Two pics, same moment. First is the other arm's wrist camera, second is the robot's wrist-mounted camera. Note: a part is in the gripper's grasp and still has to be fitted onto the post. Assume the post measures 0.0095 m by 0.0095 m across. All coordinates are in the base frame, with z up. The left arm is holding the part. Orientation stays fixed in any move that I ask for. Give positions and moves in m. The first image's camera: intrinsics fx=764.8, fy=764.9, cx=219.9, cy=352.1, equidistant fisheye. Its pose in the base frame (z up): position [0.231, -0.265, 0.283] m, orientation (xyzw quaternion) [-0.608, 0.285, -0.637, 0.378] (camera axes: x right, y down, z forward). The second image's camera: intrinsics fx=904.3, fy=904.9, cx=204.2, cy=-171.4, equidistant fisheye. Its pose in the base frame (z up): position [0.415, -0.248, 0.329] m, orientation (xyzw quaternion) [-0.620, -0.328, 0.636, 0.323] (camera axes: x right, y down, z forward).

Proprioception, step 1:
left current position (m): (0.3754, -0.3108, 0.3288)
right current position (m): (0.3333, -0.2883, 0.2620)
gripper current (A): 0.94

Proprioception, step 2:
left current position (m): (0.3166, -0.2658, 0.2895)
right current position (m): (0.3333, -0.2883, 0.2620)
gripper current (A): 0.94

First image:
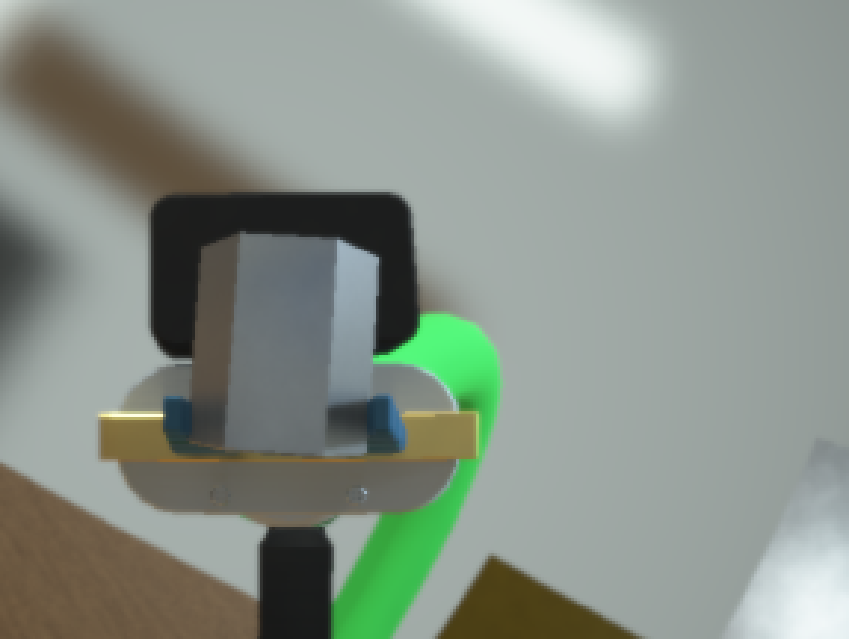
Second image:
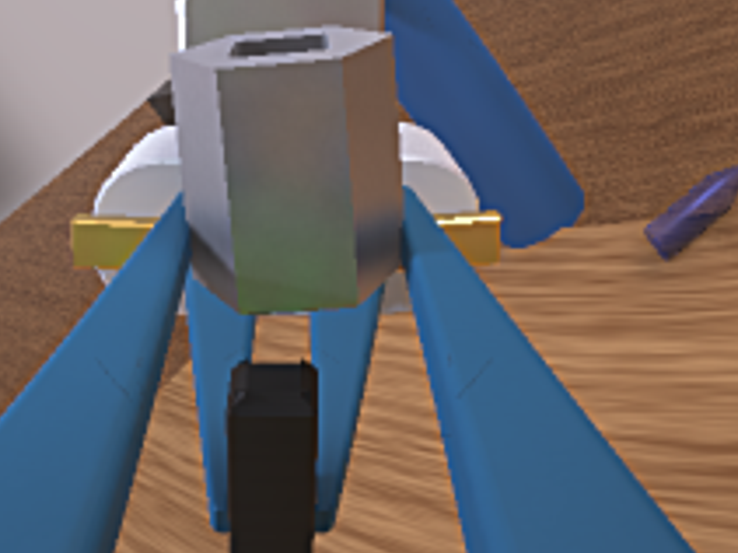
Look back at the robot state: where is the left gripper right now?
(0.3166, -0.2658, 0.2895)
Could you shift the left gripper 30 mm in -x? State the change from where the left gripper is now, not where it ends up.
(-0.0300, 0.0000, 0.0000)
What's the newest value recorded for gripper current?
0.94 A
